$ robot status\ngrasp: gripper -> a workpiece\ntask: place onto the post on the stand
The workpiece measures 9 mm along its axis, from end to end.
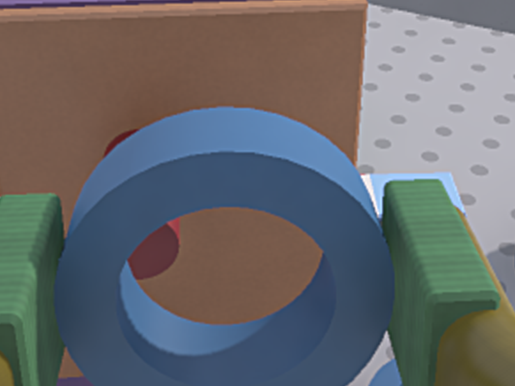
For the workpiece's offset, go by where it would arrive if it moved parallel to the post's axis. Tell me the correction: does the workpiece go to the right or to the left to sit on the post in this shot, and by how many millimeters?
To the left, 10 millimeters

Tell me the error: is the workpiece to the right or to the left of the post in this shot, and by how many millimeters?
To the right, 10 millimeters

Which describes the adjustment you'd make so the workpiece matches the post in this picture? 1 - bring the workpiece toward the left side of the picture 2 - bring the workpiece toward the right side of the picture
1

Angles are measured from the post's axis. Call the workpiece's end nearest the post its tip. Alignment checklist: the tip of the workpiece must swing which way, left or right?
left

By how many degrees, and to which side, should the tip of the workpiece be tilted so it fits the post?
1.7° to the left

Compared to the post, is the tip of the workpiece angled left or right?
Right.

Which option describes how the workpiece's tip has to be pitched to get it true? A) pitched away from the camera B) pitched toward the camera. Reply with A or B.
B

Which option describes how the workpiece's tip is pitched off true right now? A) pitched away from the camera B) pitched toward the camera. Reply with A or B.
A

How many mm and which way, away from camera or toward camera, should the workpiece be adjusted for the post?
12 mm away from the camera.

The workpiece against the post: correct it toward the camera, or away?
away

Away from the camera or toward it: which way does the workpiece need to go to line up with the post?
away
